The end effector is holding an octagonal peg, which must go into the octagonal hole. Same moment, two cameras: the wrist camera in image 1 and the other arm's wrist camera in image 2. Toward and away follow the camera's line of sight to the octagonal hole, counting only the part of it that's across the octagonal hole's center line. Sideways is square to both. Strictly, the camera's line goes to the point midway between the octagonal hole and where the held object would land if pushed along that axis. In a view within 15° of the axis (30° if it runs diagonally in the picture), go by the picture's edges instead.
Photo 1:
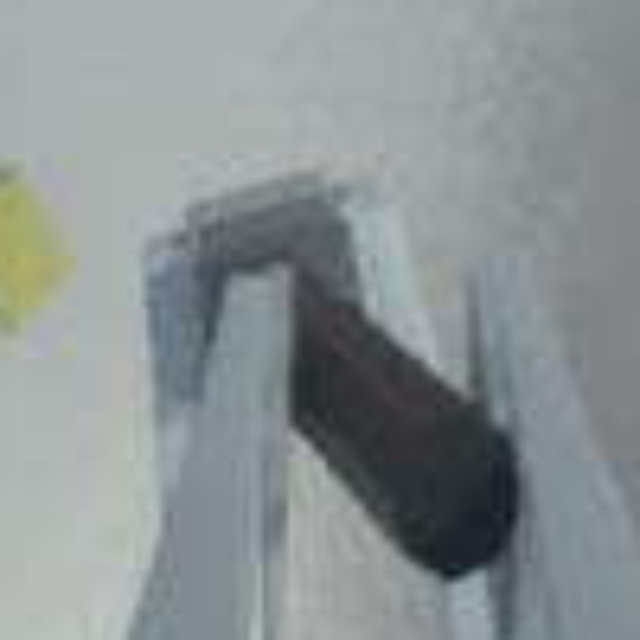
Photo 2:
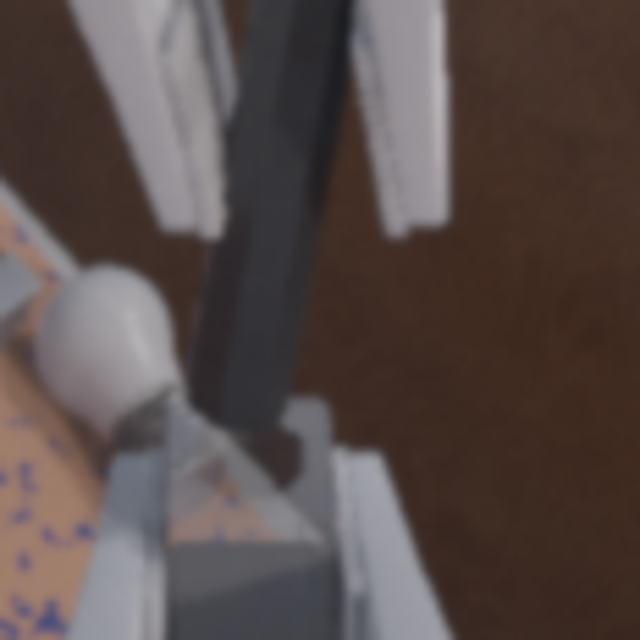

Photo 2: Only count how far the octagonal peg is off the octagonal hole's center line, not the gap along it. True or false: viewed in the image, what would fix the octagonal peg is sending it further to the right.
True

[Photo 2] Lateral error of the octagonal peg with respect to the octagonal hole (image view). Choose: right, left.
Left

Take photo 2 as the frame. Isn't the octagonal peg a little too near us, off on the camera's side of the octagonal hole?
No

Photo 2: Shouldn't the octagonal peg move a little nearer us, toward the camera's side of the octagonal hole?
Yes

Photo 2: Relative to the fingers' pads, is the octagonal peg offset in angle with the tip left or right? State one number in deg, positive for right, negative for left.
-17
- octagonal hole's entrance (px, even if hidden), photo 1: (287, 325)
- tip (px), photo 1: (272, 310)
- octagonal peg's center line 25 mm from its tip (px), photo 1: (342, 380)
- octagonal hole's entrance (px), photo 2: (249, 455)
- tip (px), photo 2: (234, 396)
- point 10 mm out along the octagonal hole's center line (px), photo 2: (249, 368)
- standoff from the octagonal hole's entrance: 4.4 mm
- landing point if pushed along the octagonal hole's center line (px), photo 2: (233, 433)
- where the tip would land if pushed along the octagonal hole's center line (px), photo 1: (268, 298)

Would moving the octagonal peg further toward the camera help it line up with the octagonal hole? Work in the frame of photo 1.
No
